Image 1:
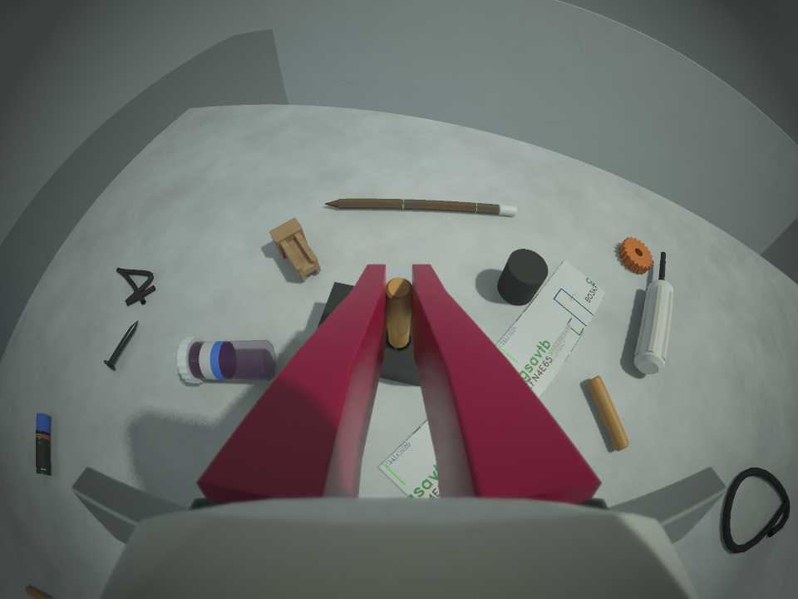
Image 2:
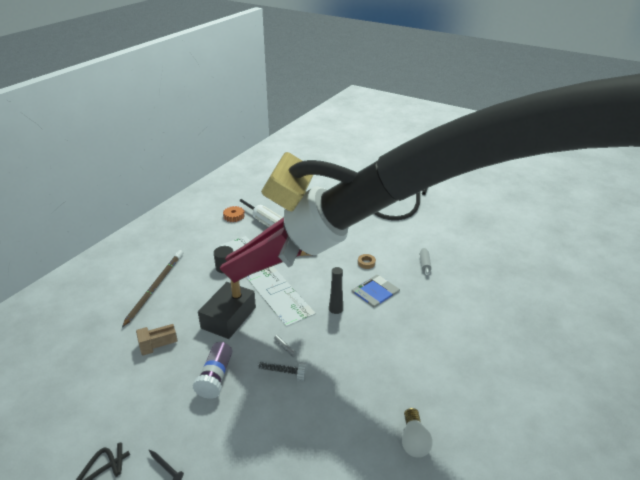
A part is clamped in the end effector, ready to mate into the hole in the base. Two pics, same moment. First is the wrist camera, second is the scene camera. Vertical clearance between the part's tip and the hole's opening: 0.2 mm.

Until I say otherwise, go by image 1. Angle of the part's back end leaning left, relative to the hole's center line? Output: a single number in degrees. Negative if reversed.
0
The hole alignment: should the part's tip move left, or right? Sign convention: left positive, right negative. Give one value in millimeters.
0.0
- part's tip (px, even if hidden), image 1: x=398, y=339
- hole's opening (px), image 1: x=398, y=339
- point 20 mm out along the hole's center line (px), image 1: x=398, y=321
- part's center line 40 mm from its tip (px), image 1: x=398, y=297
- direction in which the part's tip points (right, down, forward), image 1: [0.00, 0.49, 0.87]
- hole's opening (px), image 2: x=236, y=295
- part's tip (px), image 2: x=236, y=295
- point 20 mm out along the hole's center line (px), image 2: x=235, y=282
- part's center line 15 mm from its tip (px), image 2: x=235, y=285
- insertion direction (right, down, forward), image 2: [-0.01, 0.81, 0.58]
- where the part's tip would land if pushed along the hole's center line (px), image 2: x=236, y=295
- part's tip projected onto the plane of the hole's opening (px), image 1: x=398, y=339
